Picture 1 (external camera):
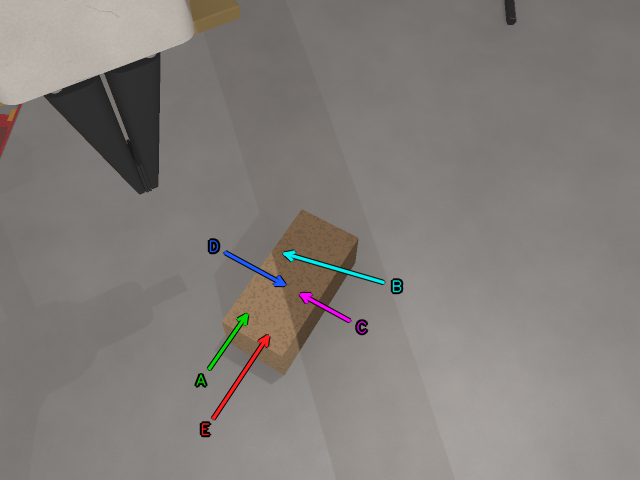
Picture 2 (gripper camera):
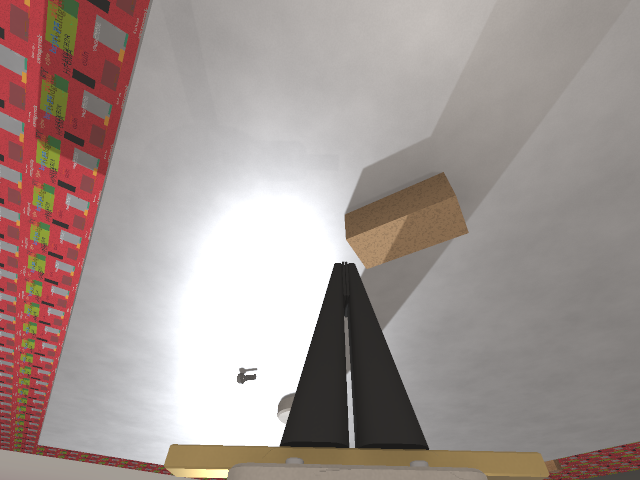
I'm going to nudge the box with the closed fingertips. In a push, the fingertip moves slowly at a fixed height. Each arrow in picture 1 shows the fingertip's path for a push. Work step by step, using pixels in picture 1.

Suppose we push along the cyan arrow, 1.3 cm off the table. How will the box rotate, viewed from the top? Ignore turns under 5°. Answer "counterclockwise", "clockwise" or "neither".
Center of mass: (293, 290)
Path: (383, 282) to (285, 253)
Looking along the push, its line passes 2.2 cm right of the center of mass.
Pushing on the right turns it counterclockwise.
Answer: counterclockwise
